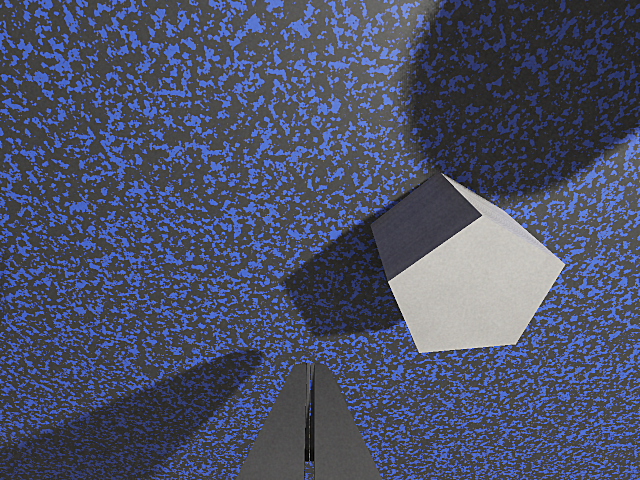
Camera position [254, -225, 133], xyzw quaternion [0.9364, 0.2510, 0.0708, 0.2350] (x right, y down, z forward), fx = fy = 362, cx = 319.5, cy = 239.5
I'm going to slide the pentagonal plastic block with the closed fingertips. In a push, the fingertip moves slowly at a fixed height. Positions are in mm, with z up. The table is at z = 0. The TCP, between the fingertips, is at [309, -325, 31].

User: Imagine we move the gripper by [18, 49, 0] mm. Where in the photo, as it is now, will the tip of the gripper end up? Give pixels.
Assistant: [421, 300]

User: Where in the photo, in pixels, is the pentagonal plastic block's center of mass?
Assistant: [452, 262]

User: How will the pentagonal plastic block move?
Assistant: It slides along with almost no turn.
